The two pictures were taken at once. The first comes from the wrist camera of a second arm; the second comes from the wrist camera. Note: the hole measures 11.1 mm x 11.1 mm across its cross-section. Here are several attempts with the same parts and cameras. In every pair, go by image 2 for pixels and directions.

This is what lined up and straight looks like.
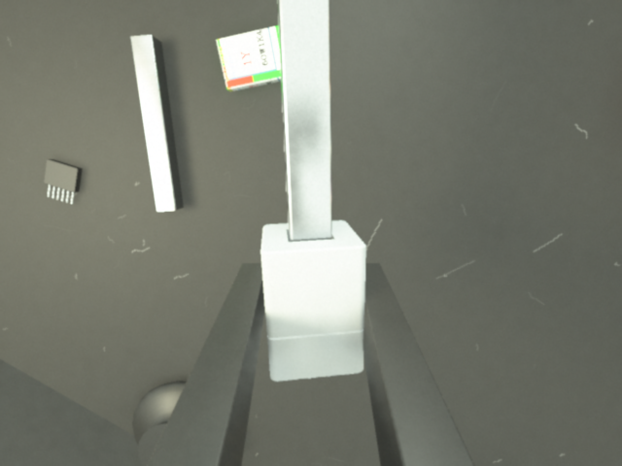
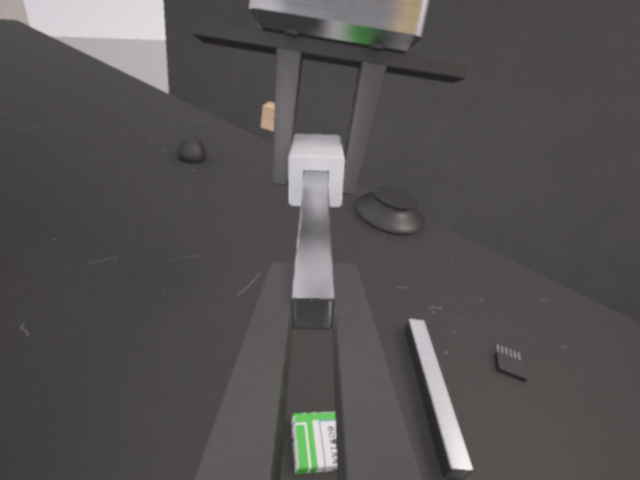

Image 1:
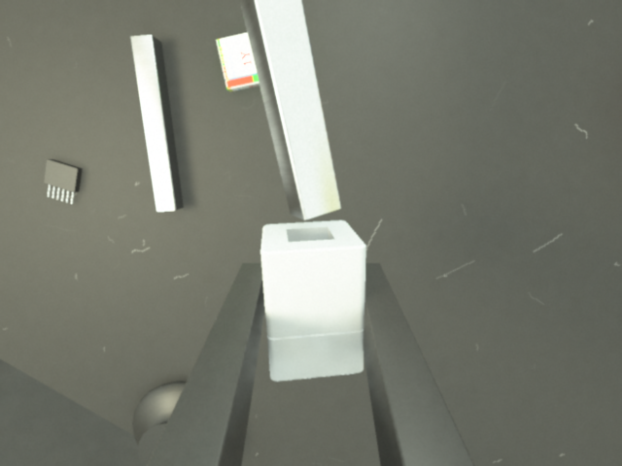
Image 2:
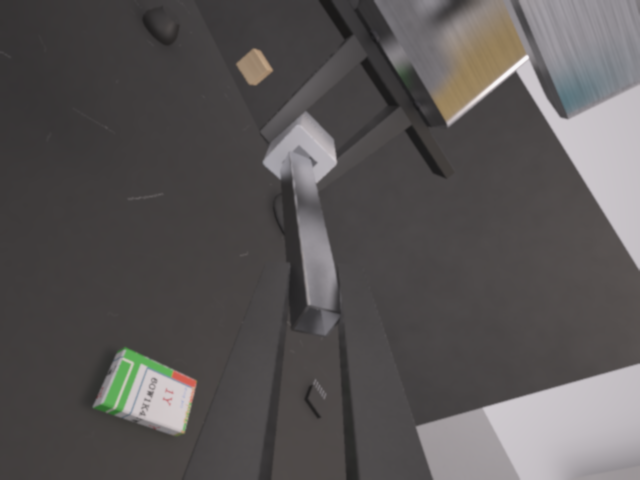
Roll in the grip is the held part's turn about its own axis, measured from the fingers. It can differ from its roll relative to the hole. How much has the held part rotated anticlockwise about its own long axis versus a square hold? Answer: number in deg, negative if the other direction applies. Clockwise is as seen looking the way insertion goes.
-25.6
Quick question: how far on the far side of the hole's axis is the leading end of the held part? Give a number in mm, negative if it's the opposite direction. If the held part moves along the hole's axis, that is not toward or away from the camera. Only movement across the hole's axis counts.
-0.6

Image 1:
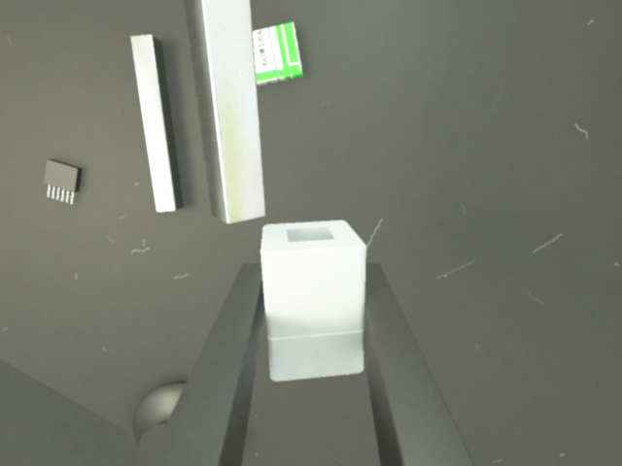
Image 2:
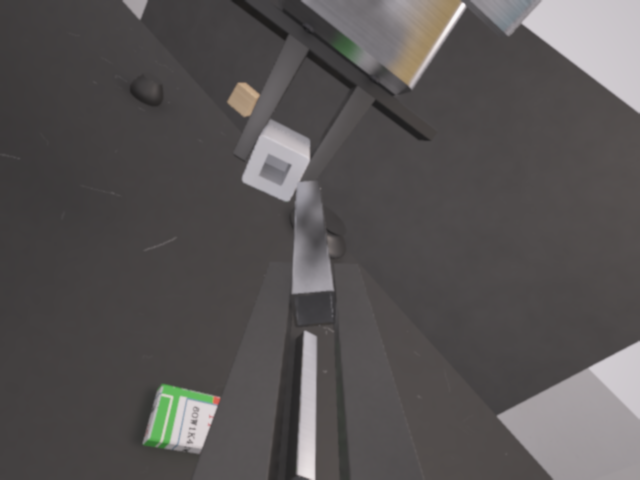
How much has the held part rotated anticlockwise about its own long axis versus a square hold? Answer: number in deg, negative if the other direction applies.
6.1
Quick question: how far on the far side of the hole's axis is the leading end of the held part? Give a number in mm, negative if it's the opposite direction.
5.5

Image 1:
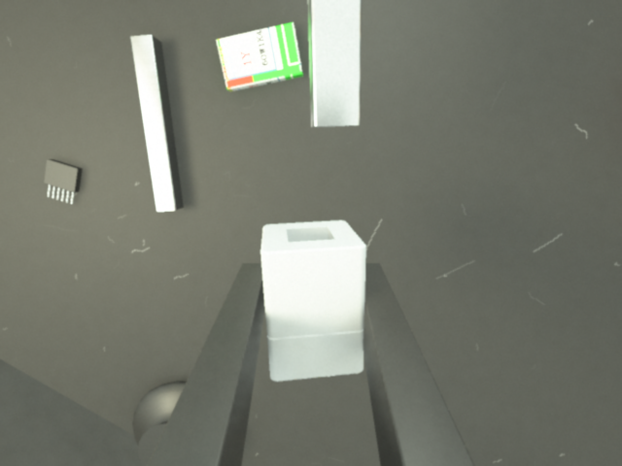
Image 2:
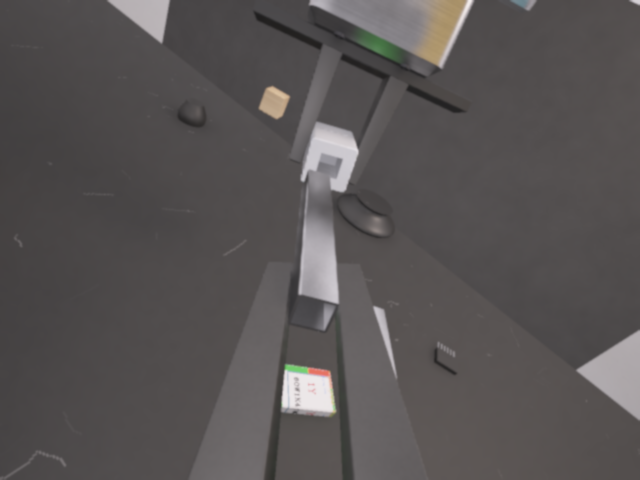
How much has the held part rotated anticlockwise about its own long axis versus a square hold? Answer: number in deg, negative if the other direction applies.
-17.0
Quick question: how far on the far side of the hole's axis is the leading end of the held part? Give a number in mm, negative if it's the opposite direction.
-1.9

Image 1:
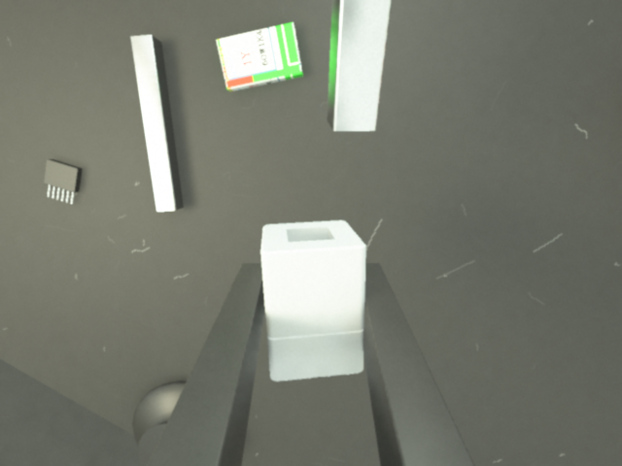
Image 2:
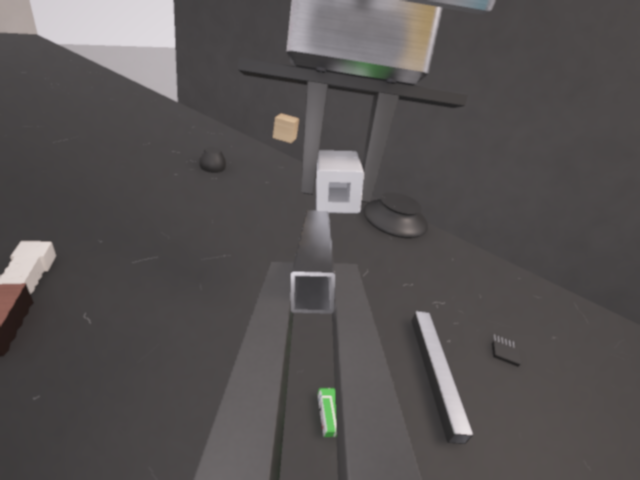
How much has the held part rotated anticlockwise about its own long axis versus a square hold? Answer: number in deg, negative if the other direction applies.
-0.1
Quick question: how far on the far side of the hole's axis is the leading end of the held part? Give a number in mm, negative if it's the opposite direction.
2.5

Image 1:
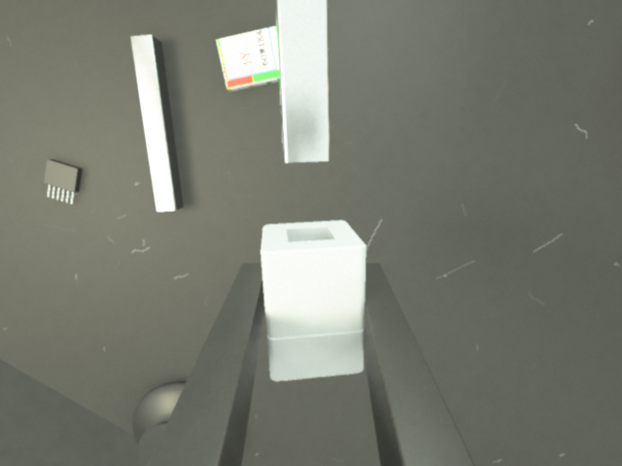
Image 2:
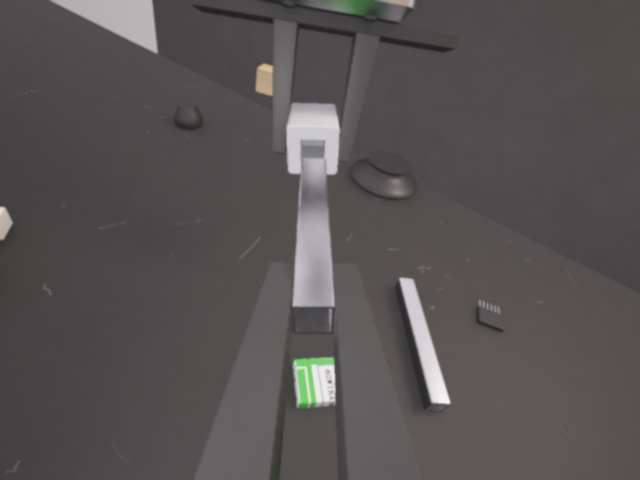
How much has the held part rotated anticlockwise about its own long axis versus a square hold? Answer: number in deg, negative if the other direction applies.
0.0
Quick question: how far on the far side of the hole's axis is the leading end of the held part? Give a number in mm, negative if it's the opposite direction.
0.3
